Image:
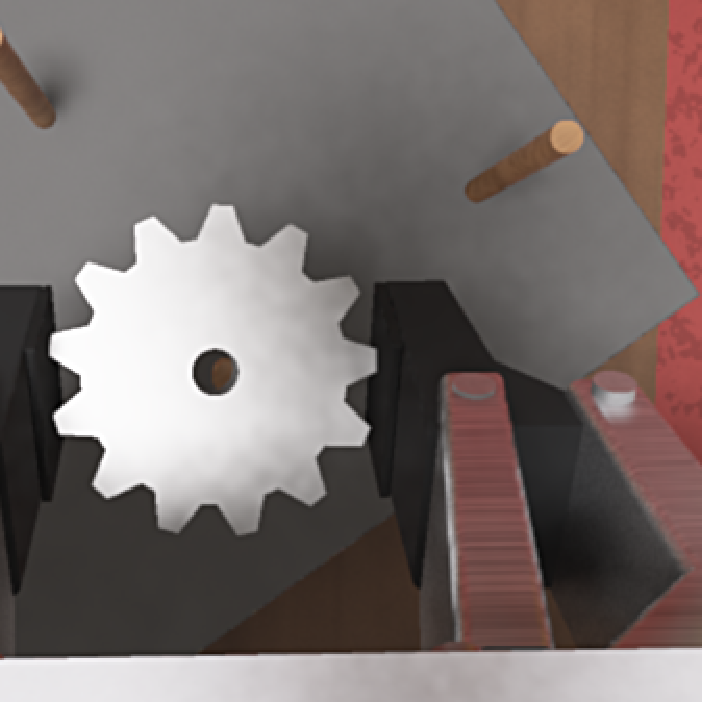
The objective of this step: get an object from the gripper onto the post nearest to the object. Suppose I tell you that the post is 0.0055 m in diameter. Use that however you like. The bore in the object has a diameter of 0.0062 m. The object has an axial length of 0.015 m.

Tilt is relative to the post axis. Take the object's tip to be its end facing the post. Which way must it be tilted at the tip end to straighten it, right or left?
right
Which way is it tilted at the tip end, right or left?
left
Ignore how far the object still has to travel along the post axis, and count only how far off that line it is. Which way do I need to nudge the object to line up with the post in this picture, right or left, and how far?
Right, 3 mm
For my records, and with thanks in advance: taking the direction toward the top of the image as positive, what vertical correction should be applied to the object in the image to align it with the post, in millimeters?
-2 mm
